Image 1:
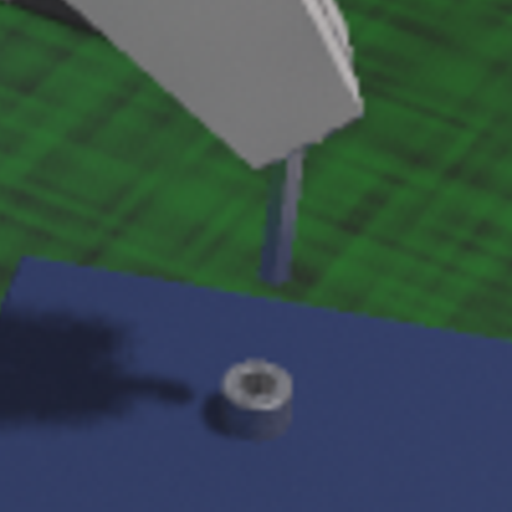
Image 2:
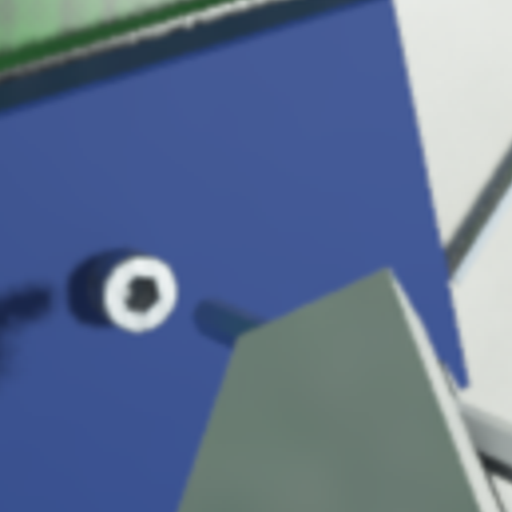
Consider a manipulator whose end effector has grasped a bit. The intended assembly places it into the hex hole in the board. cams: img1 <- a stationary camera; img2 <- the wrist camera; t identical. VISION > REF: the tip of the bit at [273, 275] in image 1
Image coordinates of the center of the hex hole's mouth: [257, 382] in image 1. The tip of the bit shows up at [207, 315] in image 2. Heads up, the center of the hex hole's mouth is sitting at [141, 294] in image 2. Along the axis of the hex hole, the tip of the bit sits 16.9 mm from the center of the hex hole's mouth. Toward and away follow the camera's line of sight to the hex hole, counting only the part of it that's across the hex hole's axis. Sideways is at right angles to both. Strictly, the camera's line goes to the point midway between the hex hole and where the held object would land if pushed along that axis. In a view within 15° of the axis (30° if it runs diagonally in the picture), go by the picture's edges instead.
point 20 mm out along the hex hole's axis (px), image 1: [263, 260]
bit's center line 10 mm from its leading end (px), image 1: [281, 212]
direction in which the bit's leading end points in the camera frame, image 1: [-0.13, 0.72, 0.68]
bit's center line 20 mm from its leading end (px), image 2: [307, 360]
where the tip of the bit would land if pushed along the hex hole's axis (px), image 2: [147, 282]
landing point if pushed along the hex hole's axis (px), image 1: [268, 378]
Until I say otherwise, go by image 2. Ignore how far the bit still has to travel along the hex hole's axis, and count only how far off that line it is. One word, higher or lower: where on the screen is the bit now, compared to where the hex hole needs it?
higher
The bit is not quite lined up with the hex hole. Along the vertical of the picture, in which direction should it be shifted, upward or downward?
Downward
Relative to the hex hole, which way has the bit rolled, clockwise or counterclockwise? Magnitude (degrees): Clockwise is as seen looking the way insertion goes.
Hard to tell from this view: somewhere between 5 degrees clockwise and 24 degrees counterclockwise. A closer look or another angle would help.
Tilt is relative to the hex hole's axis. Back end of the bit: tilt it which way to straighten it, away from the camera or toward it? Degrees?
Toward the camera, 2°
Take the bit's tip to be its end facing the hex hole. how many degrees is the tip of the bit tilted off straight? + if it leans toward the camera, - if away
+2°
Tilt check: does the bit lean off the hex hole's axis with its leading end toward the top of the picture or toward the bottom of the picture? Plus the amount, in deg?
2 degrees down
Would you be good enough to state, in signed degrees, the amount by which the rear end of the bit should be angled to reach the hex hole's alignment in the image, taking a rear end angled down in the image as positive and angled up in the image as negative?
+2°
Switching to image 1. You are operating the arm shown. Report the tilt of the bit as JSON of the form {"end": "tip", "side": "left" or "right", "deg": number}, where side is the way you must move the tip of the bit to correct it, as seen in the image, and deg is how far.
{"end": "tip", "side": "right", "deg": 3}
